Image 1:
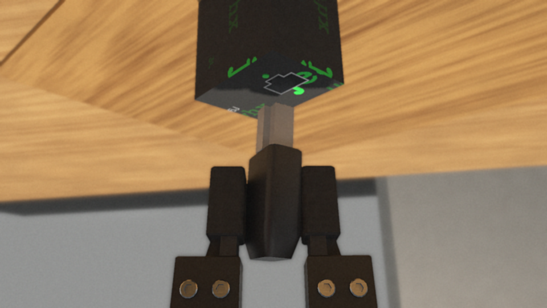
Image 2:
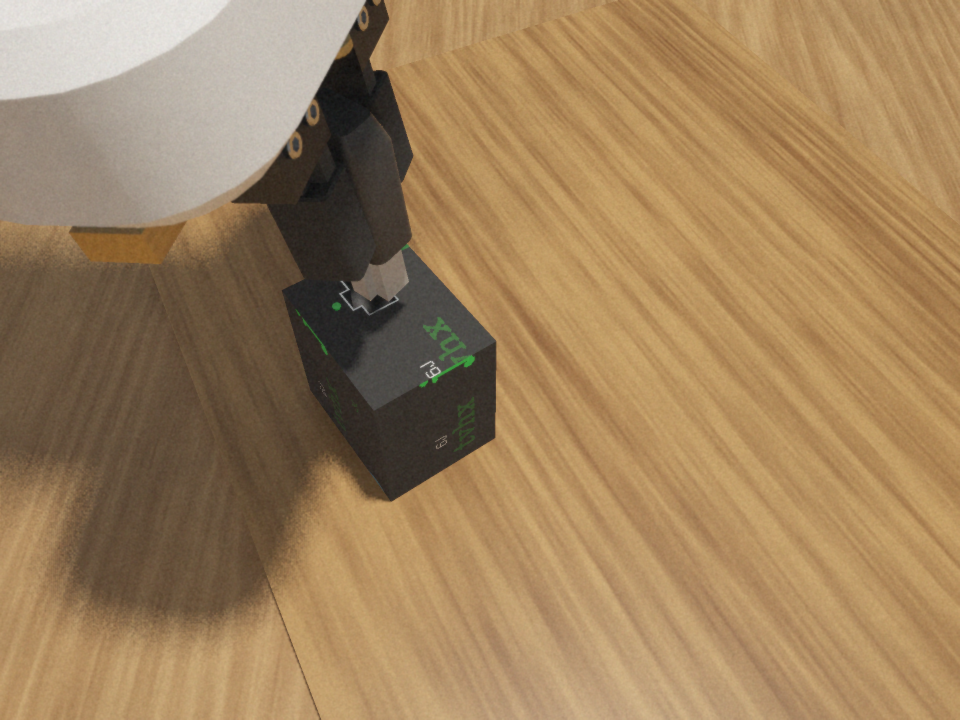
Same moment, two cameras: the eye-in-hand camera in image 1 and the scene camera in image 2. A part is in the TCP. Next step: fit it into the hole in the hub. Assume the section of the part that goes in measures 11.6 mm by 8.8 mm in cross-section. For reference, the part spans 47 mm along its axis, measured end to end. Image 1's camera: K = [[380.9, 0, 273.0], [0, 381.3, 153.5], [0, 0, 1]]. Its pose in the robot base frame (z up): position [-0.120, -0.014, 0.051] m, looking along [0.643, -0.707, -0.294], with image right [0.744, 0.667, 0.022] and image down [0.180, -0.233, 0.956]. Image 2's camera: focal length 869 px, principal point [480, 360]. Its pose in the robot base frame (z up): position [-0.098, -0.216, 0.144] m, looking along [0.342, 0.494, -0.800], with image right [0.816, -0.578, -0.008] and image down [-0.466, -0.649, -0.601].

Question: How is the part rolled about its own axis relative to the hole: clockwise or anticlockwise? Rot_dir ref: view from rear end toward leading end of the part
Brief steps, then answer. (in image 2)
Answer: Across its leading end, its midline runs from [365, 293] to [393, 267]
Matched to the hole, that would run from [362, 290] to [396, 270]
So it's rolled about 15° anticlockwise
Answer: Anticlockwise

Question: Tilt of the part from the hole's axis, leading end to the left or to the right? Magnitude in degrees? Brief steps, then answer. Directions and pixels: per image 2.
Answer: Leading end at [379, 280]
30 mm back along its center line: [351, 180]
If it were straight, that would be at [363, 174]
The difference has a component of 13.3 px to the left
At about 5.26 px/mm, that's 13.3 / 5.26 = 2.5 mm
Its rear end leans asin(2.5 / 30) = 5° that way, so its leading end points to the right
Answer: Right, 5°

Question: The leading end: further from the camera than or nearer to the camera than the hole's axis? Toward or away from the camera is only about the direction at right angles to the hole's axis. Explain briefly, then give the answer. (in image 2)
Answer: Image 2: leading end at [379, 280], hole at [369, 290]
Image 1: leading end at [276, 111], hole at [285, 83]
Let g be the gap along the axis, d the offset away from image 2's camera, and s the offset to the right in image 2
s ≈ 2.6 mm
In image 2 it looks 1.8 mm out along the axis: 0.67 g + 0.74 d - 0.01 s = 1.8
In image 1 it looks 8.8 mm out along the axis: 0.89 g - 0.16 d + 0.43 s = 8.8
Solving: g = 7.8 mm, d = -4.6 mm
Answer: Nearer

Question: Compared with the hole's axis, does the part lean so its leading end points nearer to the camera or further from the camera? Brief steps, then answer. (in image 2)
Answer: Leading end at [379, 280]
30 mm back along its center line: [351, 180]
If it were straight, that would be at [363, 174]
The difference has a component of 3.6 px nearer to the camera
At about 3.5 px/mm, that's 3.6 / 3.5 = 1.0 mm
Its rear end leans asin(1.0 / 30) = 2° that way, so its leading end points further from the camera
Answer: Further
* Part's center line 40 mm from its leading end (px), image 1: [271, 236]
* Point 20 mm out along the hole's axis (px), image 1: [288, 142]
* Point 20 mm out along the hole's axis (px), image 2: [359, 227]
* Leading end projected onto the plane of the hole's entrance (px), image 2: [383, 303]
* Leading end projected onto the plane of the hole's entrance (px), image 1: [276, 89]
